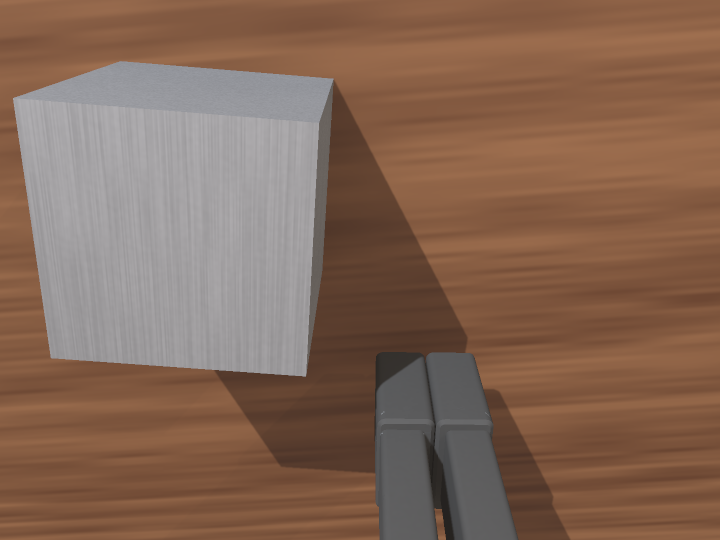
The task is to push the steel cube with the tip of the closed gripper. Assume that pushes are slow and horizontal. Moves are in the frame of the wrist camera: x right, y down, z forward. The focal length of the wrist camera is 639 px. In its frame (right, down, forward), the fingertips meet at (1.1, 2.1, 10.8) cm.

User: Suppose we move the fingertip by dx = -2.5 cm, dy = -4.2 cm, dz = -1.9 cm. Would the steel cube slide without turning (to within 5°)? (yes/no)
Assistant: no

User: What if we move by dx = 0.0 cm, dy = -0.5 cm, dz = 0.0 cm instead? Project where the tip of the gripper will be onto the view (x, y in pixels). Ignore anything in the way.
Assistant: (422, 362)
